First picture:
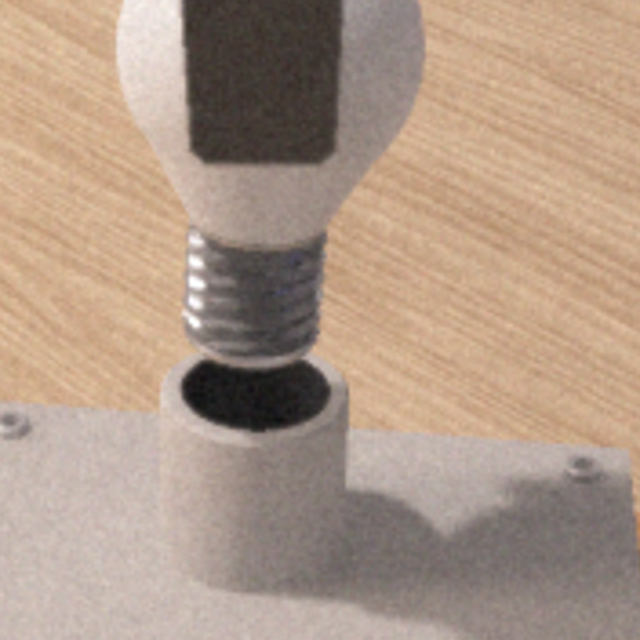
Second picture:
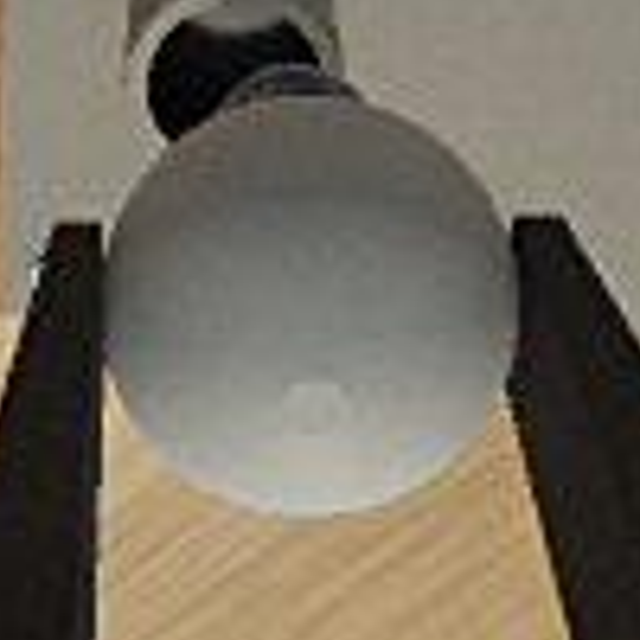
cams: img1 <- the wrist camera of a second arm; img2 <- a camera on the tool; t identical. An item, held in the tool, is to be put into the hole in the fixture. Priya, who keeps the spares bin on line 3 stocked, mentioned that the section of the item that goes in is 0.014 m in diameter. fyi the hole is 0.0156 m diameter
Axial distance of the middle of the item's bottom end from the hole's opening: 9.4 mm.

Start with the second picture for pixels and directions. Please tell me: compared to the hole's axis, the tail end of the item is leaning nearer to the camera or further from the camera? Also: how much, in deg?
Nearer, 2.2 deg
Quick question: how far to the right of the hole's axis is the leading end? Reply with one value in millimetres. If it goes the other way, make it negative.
5
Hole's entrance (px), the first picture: (255, 389)
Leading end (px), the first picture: (250, 334)
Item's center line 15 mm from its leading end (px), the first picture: (259, 200)
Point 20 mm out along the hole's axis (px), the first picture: (260, 218)
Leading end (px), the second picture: (293, 138)
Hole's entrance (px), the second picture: (234, 88)
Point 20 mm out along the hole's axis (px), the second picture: (239, 185)
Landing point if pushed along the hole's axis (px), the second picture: (288, 94)
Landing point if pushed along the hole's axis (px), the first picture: (248, 414)
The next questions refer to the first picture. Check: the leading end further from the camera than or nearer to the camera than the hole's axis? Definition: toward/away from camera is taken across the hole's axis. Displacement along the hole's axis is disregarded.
Nearer
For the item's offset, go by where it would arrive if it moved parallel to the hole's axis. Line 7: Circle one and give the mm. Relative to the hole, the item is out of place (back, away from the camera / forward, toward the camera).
Forward, toward the camera, 5 mm
